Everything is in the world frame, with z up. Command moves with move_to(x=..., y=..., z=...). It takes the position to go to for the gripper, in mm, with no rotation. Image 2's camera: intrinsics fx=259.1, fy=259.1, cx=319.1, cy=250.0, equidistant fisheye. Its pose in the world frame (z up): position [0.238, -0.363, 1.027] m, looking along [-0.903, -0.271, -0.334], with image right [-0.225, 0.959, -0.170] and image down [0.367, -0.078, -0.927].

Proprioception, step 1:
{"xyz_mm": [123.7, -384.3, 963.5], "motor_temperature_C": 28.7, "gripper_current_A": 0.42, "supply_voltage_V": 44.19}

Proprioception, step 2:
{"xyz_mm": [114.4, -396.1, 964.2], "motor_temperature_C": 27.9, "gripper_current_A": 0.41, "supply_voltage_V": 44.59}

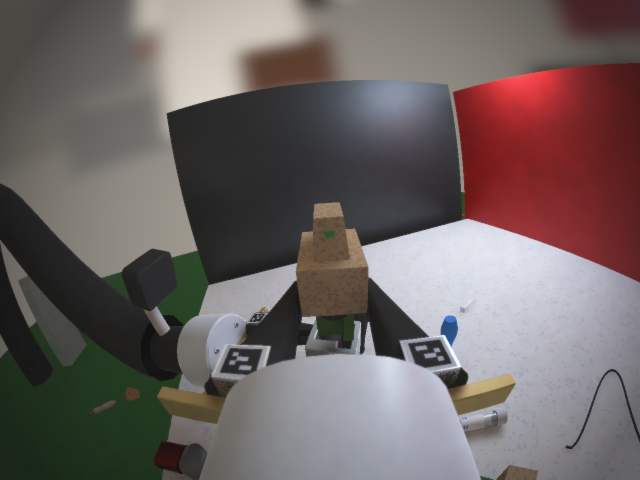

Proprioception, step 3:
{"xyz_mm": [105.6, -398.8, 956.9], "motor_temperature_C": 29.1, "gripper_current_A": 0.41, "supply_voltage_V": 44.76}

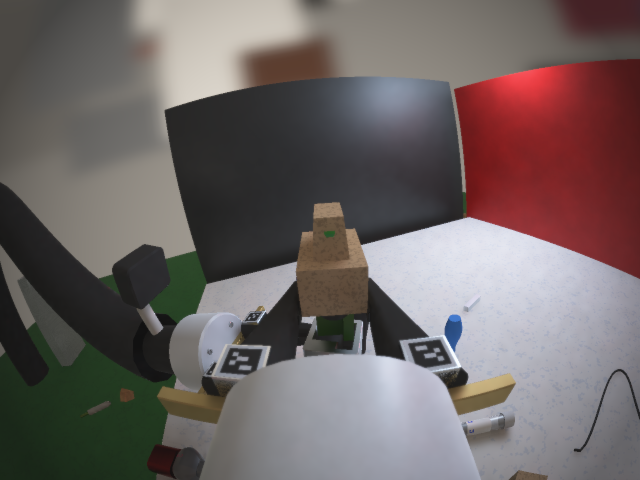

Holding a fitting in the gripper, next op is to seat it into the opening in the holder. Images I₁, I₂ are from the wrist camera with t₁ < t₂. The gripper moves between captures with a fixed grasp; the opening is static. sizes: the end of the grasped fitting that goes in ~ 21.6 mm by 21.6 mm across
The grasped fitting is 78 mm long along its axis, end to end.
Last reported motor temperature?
29.1 C
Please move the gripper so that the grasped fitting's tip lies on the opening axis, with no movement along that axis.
move_to(x=108.9, y=-398.7, z=956.8)
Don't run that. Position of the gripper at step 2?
[114.4, -396.1, 964.2]
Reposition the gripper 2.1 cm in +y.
move_to(x=105.6, y=-377.8, z=956.9)
